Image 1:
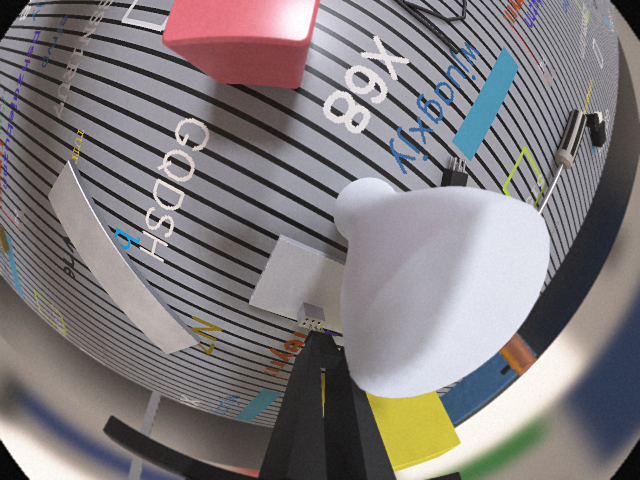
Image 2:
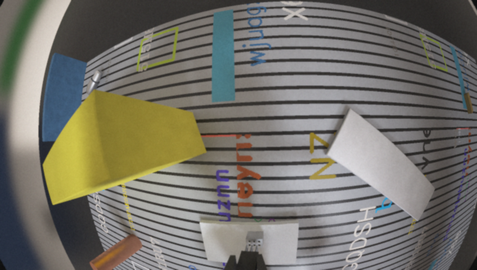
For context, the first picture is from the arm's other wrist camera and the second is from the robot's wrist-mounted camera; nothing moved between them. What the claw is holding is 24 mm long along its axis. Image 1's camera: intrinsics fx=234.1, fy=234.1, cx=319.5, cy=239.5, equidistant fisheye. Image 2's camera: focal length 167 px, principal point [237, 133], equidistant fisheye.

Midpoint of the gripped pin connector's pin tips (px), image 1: [314, 329]
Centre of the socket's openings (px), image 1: [311, 323]
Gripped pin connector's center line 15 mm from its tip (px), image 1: [321, 348]
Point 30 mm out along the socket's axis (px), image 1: [318, 370]
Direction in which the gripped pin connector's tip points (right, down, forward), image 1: [-0.25, -0.28, 0.93]
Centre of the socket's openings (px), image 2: [254, 243]
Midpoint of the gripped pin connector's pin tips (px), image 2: [252, 247]
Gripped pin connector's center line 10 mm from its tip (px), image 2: [249, 257]
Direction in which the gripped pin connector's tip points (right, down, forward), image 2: [0.23, -0.19, 0.95]
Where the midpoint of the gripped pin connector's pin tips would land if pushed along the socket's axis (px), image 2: [253, 243]
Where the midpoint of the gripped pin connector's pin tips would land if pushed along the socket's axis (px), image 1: [313, 323]
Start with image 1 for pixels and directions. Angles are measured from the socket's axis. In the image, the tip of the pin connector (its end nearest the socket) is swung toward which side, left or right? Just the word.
left
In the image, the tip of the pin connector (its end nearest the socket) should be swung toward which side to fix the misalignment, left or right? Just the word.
right
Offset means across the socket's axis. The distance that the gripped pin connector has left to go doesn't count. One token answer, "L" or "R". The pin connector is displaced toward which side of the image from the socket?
R
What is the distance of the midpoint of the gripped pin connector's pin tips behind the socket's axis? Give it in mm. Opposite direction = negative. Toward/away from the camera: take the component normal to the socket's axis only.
0.4
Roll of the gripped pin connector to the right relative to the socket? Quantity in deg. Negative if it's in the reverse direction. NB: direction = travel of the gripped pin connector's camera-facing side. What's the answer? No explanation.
0
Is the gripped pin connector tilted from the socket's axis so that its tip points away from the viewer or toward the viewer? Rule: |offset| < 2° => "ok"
Away
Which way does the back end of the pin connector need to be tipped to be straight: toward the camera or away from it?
The back end needs to be tipped away from the camera.
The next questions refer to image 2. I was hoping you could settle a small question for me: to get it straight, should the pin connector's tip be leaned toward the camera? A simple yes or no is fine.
No
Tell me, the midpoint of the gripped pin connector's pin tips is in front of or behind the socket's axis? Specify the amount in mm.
0.4 mm behind
